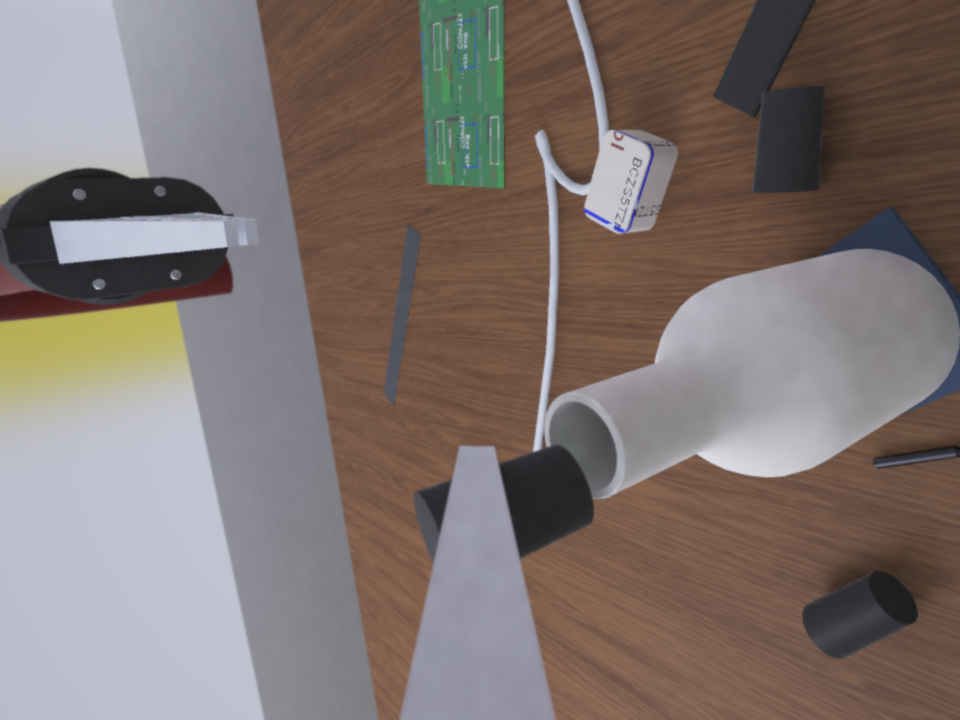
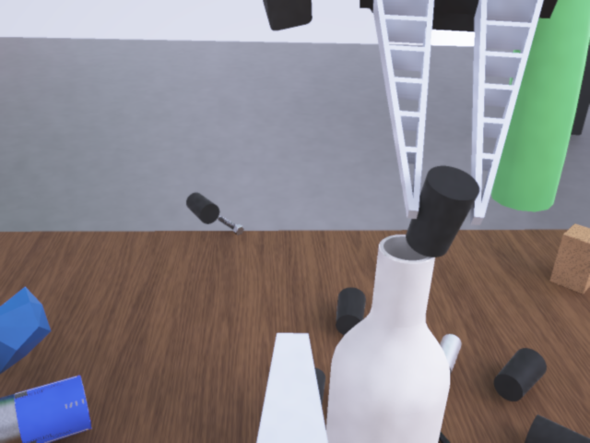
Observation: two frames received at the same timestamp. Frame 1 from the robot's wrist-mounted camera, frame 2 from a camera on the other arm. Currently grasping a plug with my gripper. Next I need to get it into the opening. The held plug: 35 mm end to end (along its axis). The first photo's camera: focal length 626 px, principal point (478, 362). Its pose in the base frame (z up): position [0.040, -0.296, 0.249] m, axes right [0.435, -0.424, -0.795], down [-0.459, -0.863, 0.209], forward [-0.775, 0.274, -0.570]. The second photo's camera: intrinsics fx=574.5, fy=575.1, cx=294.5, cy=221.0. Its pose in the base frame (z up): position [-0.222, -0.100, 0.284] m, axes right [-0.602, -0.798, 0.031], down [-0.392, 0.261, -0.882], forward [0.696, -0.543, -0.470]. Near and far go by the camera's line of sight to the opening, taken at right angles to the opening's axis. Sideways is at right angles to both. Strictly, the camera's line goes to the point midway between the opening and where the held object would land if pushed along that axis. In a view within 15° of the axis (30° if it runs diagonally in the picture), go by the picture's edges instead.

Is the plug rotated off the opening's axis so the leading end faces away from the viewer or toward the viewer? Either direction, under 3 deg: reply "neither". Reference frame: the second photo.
away
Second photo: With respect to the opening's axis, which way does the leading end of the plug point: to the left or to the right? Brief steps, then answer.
Leading end at (427, 241)
30 mm back along its center line: (449, 191)
If it were straight, that would be at (436, 181)
The difference has a component of 13.6 px to the right
At about 2.4 px/mm, that's 13.6 / 2.4 = 5.7 mm
Its back end leans asin(5.7 / 30) = 11° that way, so its leading end points to the left
Final answer: left
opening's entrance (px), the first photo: (581, 446)
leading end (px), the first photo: (569, 484)
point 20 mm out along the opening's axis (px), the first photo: (516, 472)
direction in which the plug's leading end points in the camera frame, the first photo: [0.90, -0.29, 0.32]
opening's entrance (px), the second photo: (407, 248)
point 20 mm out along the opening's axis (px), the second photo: (412, 209)
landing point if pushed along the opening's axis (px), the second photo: (425, 248)
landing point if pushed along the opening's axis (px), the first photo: (581, 479)
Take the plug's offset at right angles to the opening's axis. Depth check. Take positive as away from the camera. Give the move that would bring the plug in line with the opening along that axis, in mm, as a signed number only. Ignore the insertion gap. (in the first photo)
-4.8
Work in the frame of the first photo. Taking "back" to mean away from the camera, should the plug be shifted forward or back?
forward
